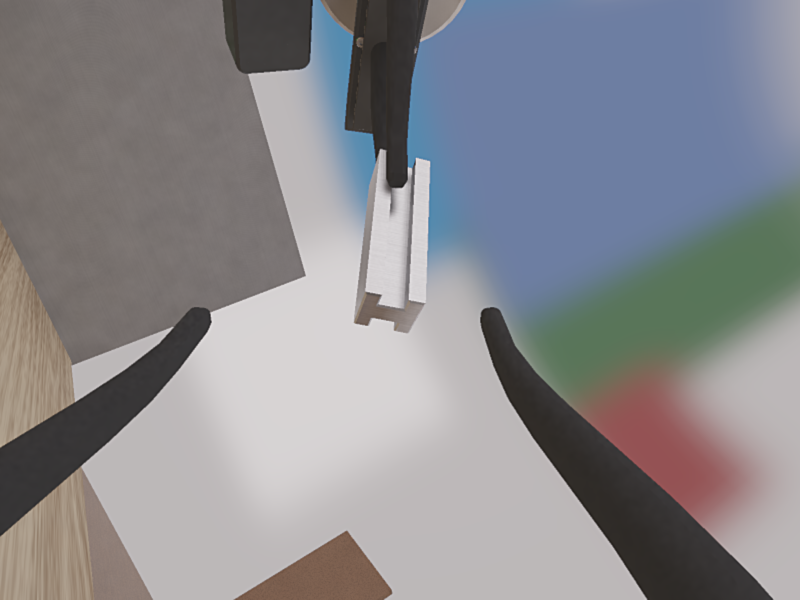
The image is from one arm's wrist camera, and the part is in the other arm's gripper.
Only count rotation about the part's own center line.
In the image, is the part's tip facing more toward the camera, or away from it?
toward
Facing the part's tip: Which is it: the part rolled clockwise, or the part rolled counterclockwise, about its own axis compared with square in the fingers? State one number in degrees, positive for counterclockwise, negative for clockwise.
-5
